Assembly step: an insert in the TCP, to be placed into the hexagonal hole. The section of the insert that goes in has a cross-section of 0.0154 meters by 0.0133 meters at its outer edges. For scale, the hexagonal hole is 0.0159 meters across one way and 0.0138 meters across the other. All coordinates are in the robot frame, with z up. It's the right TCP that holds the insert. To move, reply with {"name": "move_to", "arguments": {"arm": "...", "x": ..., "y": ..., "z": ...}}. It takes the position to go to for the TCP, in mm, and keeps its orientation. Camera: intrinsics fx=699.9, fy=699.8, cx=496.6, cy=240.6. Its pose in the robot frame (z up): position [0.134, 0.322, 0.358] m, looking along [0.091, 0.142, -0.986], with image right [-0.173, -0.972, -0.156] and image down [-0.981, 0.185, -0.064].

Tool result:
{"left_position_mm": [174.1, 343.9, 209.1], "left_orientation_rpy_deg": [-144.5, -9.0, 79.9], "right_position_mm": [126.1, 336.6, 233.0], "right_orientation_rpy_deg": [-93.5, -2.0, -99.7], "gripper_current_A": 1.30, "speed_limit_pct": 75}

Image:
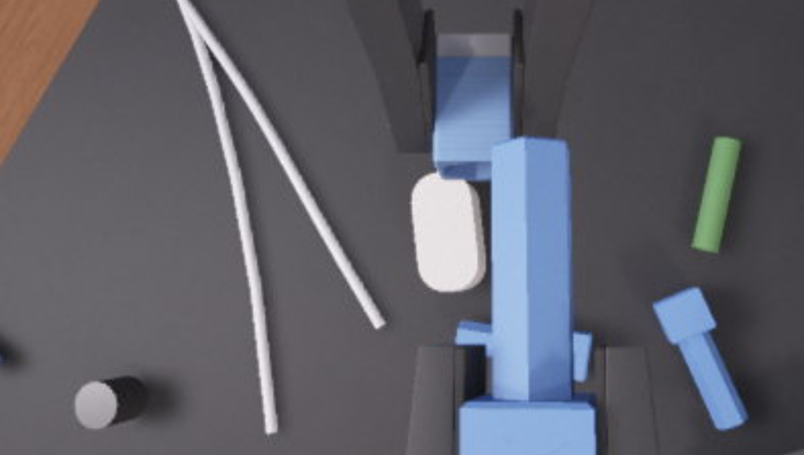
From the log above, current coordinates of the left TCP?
[174.1, 343.9, 209.1]

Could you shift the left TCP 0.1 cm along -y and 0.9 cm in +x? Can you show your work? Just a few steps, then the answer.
Now at [174.1, 343.9, 209.1]
Move by [9.0, -1.0, 0.0]
x: 174.1 + 9.0 = 183.1
y: 343.9 - 1.0 = 342.9
z: 209.1 + 0.0 = 209.1
So: {"name": "move_to", "arguments": {"arm": "left", "x": 183.1, "y": 342.9, "z": 209.1}}
